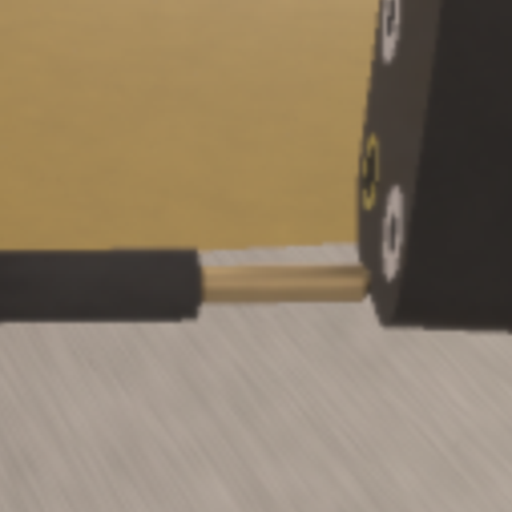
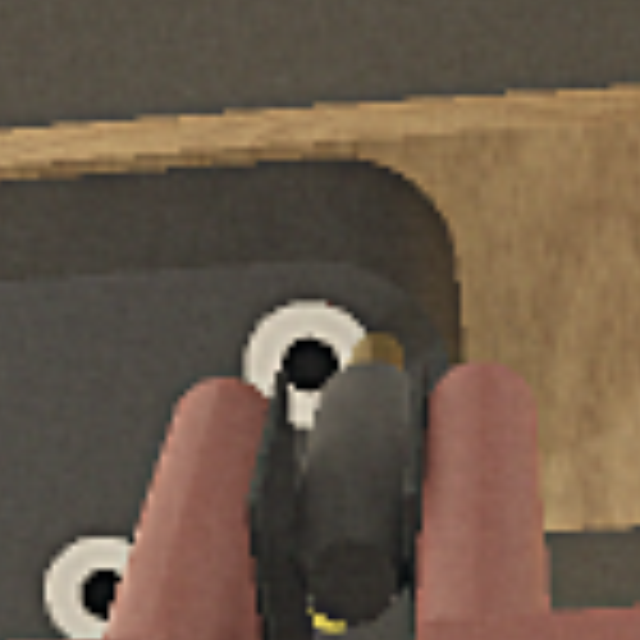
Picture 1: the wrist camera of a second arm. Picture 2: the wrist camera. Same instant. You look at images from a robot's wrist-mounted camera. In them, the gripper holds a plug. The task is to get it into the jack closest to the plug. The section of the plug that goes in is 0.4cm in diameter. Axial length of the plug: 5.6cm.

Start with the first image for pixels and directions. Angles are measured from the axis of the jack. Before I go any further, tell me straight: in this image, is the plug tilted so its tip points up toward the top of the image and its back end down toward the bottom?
Yes
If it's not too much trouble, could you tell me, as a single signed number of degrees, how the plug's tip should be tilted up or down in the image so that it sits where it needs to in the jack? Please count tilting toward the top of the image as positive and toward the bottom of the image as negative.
-3°
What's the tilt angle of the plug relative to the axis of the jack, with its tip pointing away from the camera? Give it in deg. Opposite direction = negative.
5
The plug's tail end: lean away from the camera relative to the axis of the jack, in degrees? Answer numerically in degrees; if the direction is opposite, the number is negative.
-5
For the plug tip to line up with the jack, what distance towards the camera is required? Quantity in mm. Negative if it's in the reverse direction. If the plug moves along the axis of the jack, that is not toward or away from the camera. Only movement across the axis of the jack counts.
1.1
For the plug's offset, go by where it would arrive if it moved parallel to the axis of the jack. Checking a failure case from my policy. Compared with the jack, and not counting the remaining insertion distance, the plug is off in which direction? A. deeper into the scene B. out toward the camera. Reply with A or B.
A
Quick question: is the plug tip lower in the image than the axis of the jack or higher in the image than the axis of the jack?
lower
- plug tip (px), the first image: [366, 283]
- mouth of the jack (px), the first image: [393, 233]
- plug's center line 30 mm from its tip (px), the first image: [79, 286]
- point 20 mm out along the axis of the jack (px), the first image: [199, 224]
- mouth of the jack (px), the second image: [310, 364]
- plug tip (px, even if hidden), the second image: [377, 357]
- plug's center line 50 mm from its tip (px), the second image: [355, 551]
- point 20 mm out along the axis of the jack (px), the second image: [292, 457]
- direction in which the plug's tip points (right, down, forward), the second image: [-0.07, -0.25, 0.97]
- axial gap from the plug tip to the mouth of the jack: 2.2 mm
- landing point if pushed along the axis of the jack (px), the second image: [379, 348]
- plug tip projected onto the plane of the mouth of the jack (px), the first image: [387, 284]
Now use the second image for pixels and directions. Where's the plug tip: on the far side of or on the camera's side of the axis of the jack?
camera's side
